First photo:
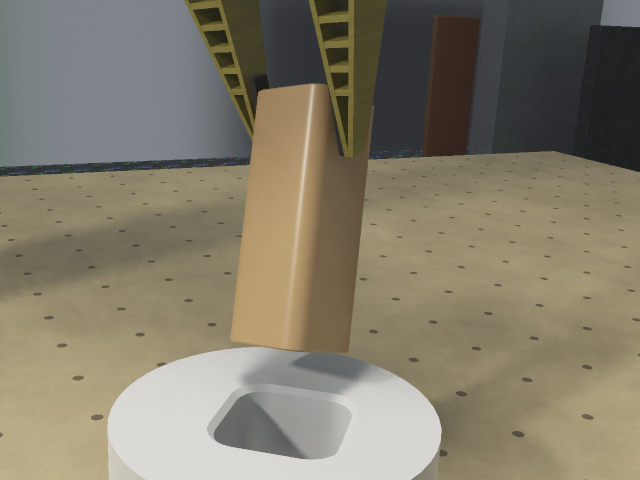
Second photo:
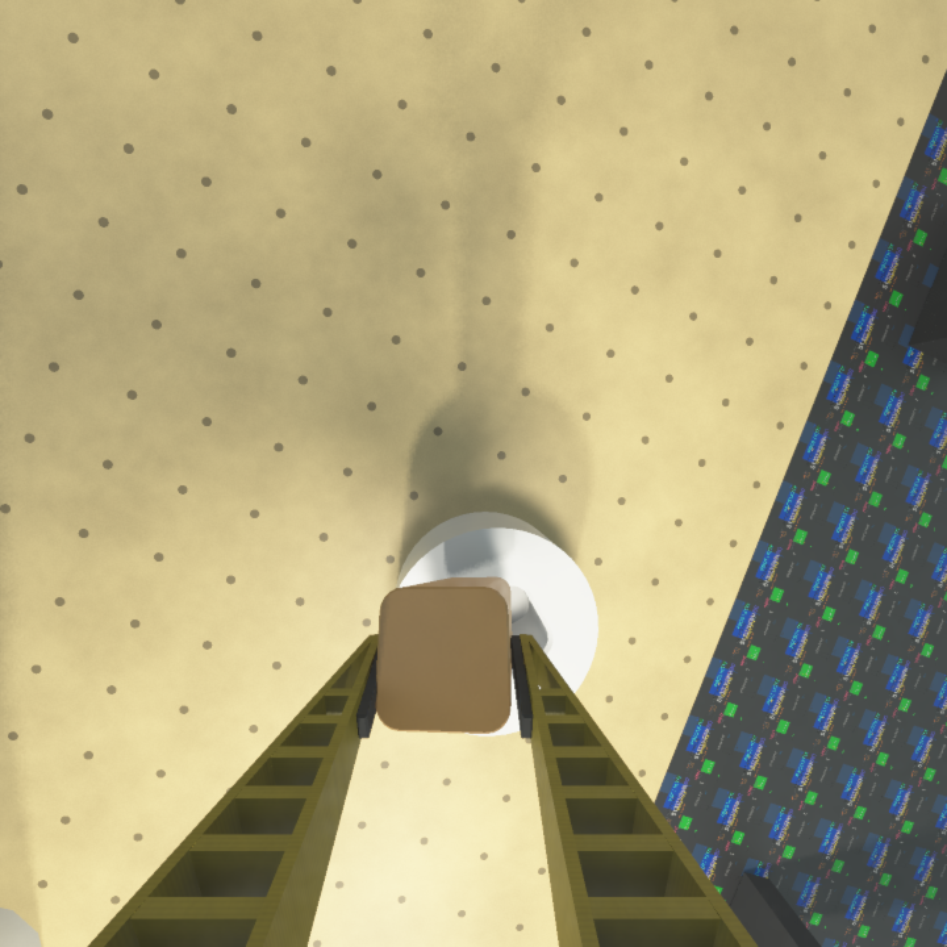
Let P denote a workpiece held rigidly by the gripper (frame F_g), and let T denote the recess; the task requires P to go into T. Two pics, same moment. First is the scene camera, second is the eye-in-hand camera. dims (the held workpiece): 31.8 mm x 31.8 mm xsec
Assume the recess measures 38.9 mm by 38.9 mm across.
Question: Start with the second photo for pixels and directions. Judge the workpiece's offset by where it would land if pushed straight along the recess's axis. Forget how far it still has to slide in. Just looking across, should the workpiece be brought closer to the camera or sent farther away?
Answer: farther away

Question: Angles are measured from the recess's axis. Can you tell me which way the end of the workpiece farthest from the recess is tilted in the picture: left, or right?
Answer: Left

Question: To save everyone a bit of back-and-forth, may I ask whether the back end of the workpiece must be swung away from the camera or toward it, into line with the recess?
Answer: Away

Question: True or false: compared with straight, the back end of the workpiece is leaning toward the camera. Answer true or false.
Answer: true

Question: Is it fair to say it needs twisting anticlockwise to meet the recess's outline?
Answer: Yes

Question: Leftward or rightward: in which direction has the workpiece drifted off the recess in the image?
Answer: Leftward

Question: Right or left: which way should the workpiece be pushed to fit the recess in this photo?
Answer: It should be pushed to the right.

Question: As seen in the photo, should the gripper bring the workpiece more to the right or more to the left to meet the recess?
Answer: It should bring it more to the right.
